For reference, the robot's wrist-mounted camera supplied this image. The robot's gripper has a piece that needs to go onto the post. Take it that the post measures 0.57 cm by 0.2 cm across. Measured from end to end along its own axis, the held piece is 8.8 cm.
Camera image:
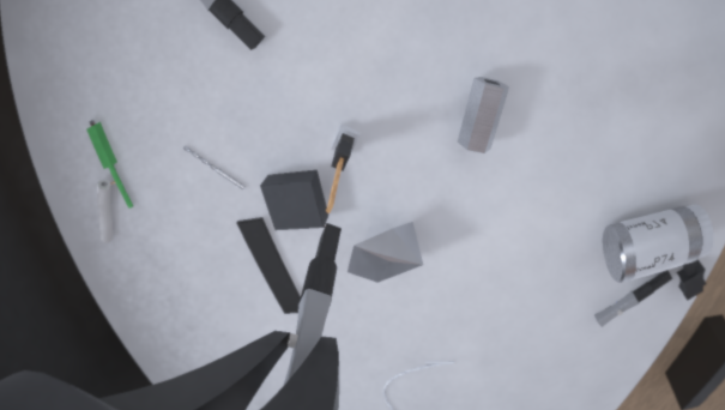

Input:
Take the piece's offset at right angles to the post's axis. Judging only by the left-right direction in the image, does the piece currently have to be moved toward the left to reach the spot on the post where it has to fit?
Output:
Yes

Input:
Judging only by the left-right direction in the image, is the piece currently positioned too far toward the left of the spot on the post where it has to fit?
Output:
No

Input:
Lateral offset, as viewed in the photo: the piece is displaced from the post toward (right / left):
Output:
Right

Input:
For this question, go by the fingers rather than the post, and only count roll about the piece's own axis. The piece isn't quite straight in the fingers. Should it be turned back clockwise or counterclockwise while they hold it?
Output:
It should be turned back counterclockwise, 26 degrees.

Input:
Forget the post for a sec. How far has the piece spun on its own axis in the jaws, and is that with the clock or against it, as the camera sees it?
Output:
26 degrees with the clock

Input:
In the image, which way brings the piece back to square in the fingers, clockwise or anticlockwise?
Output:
anticlockwise

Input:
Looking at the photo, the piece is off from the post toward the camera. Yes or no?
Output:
No

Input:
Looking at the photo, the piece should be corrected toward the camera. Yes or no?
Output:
Yes

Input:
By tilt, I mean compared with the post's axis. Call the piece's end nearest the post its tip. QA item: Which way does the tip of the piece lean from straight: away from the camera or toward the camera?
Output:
The tip leans 4° toward the camera.

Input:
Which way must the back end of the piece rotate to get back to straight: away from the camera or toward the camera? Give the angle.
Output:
Toward the camera, 4°

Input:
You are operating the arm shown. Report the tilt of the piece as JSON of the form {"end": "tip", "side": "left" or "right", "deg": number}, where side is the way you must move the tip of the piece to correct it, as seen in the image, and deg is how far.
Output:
{"end": "tip", "side": "left", "deg": 2}

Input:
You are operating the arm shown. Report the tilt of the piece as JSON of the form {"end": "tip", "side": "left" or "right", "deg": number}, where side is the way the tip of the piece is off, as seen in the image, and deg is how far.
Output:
{"end": "tip", "side": "right", "deg": 2}

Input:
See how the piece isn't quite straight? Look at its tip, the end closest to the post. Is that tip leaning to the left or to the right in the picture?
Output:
Right
